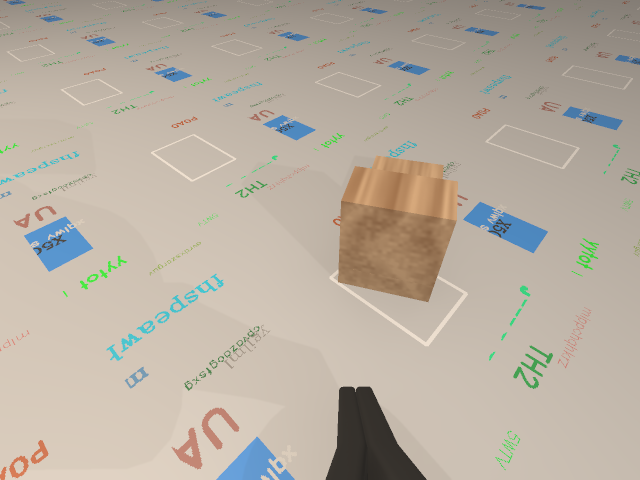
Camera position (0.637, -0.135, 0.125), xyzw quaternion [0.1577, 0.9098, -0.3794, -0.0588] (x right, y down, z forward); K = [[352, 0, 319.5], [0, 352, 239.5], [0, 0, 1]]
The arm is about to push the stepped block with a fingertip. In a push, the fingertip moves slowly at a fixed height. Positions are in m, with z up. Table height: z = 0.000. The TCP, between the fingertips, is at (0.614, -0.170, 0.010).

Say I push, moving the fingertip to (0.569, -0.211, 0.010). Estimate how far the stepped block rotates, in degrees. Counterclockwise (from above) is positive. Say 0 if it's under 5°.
9

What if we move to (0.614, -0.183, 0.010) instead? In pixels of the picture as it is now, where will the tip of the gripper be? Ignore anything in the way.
(340, 372)
